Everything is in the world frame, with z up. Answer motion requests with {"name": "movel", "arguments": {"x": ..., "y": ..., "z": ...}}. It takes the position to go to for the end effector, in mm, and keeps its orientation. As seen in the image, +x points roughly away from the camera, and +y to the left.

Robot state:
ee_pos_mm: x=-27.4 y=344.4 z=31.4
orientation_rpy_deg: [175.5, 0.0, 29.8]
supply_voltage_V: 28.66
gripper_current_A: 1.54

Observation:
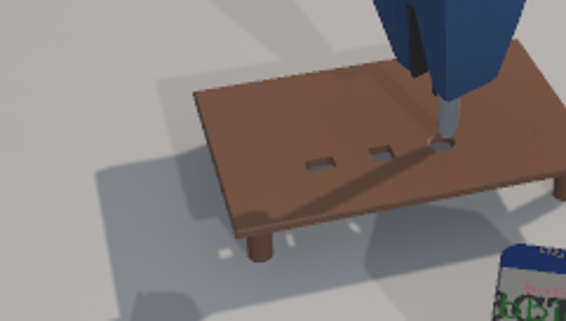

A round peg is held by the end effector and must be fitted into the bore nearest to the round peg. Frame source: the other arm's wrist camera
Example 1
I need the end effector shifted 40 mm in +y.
{"name": "movel", "arguments": {"x": -27.4, "y": 384.4, "z": 31.4}}
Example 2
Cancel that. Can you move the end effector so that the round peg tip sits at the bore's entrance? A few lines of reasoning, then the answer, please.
Now at x=-27.4 y=344.4 z=31.4
Move by x=-0.2 y=0.9 z=-1.9
x: -27.4 - 0.2 = -27.6
y: 344.4 + 0.9 = 345.3
z: 31.4 - 1.9 = 29.5
Final answer: {"name": "movel", "arguments": {"x": -27.6, "y": 345.3, "z": 29.5}}
